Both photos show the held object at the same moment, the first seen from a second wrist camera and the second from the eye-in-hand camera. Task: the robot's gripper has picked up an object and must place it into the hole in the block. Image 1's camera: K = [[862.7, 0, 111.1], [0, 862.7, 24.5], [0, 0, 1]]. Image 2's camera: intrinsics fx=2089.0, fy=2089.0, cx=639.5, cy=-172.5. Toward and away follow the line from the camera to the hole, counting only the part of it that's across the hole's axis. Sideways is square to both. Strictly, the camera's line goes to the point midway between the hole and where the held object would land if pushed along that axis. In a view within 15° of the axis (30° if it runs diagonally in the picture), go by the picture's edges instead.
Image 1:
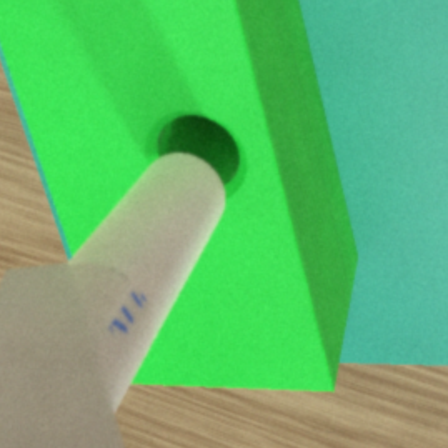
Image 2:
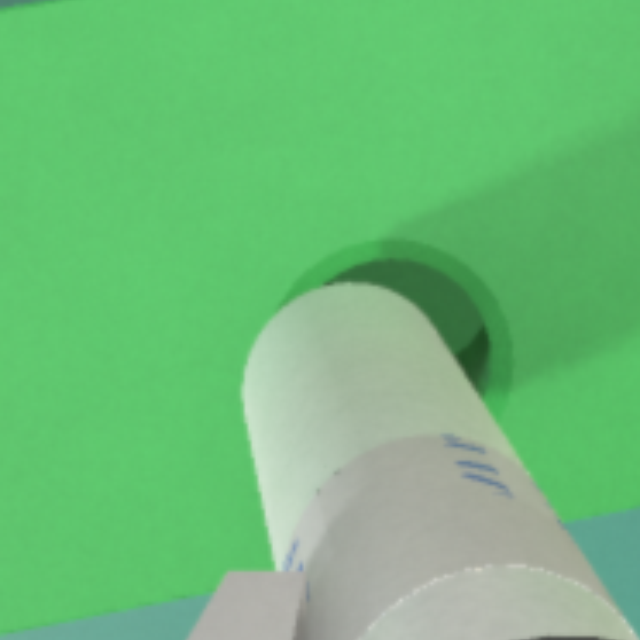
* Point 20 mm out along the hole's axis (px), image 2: (374,415)
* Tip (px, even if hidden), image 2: (345,382)
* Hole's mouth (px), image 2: (388,364)

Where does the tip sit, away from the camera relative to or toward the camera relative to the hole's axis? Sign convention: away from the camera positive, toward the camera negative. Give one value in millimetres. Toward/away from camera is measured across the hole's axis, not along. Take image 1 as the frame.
2.8

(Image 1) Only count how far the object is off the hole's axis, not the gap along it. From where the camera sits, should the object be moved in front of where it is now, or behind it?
in front
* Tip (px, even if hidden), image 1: (184,192)
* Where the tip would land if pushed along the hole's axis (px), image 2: (353,363)
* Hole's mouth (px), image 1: (195,158)

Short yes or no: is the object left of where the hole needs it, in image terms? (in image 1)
No

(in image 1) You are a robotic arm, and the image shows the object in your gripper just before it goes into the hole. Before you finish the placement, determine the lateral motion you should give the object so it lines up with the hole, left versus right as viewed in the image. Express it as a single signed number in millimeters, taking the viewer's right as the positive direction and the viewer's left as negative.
-1.3 mm
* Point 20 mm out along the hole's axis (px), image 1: (165,211)
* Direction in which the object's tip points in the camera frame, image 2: [-0.23, 0.02, 0.97]
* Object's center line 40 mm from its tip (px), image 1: (117,288)
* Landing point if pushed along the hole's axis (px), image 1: (195,171)
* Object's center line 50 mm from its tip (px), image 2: (427,582)

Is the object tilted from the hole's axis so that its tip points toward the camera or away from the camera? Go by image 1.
Away

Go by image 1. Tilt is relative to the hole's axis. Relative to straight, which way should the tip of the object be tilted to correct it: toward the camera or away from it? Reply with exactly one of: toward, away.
toward

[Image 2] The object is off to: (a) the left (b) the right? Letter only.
a
